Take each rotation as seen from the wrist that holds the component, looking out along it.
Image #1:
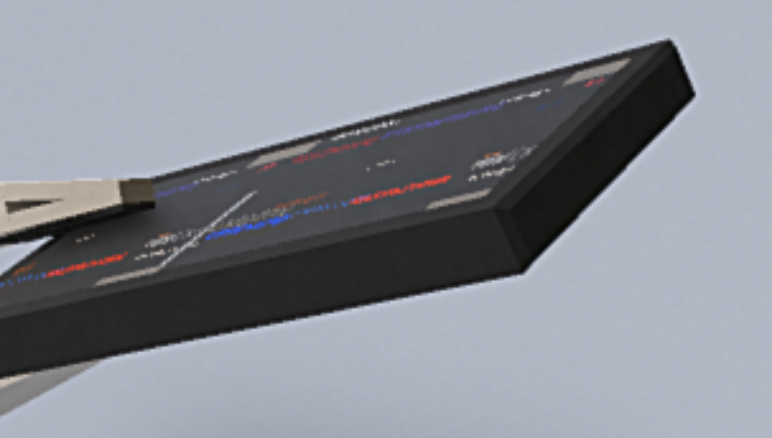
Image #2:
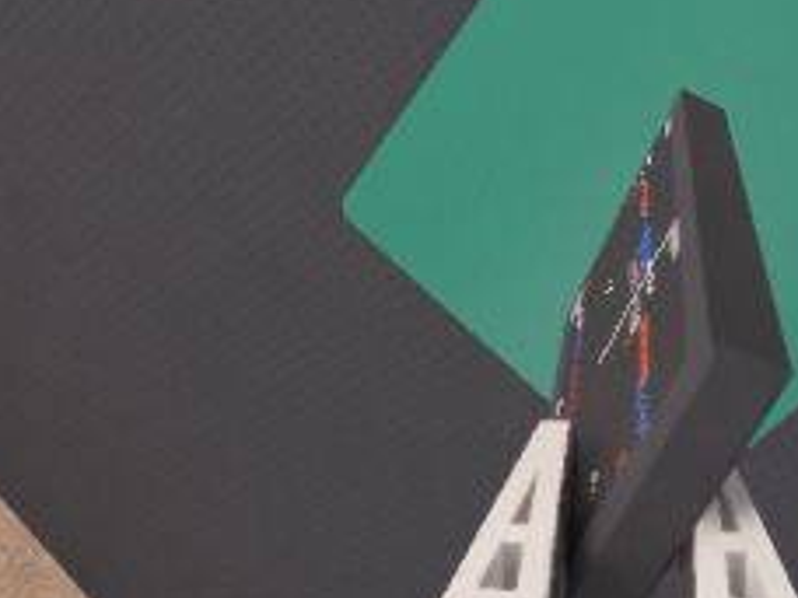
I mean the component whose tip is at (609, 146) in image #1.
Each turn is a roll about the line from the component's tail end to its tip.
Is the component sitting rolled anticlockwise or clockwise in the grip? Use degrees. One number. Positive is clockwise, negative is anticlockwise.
24
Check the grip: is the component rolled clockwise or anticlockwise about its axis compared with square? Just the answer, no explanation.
Clockwise
